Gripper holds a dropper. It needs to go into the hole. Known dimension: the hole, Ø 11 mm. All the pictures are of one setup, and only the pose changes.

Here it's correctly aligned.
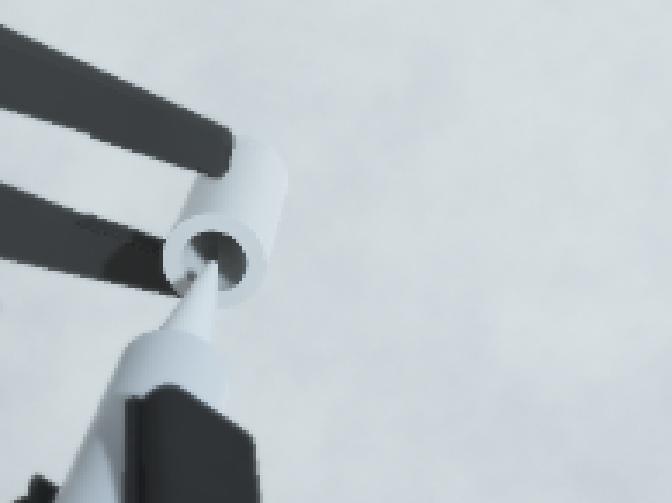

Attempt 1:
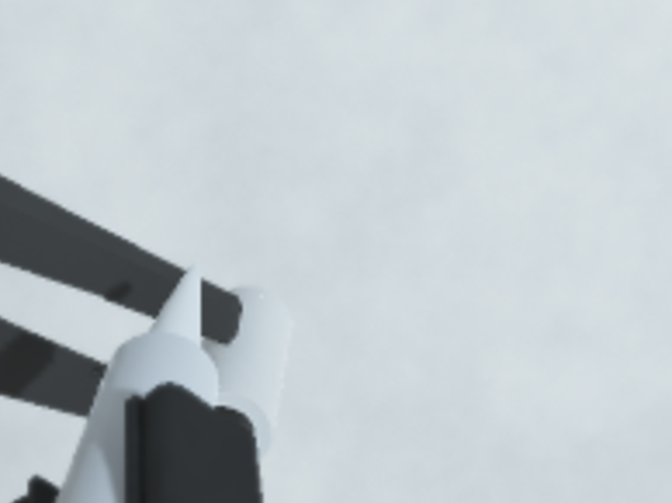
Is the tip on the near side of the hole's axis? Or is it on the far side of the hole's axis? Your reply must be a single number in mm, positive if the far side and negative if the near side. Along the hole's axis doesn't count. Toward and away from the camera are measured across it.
-29

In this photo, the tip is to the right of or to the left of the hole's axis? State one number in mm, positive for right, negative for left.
-12

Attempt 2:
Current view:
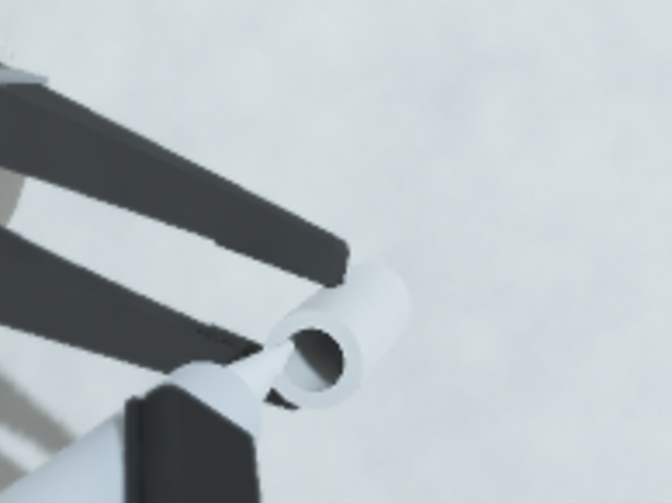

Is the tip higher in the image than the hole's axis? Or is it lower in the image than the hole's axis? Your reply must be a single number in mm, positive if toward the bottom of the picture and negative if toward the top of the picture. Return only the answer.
-3

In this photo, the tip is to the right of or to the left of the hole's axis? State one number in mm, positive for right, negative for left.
-3

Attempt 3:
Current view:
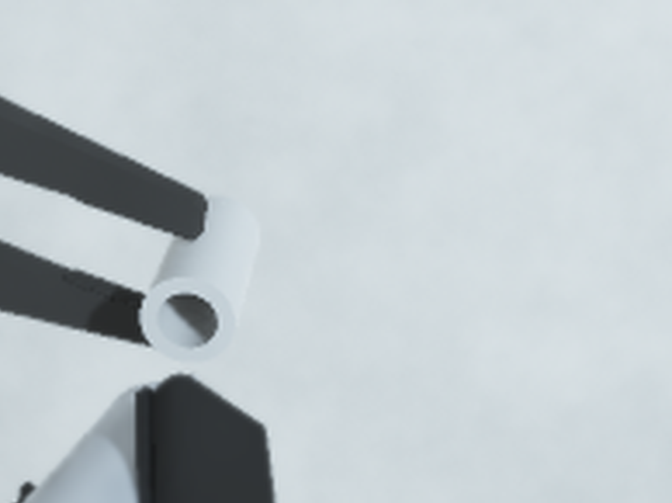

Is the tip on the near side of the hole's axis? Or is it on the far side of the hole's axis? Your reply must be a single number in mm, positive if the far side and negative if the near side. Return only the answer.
2

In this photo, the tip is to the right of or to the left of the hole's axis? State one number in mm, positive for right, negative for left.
4
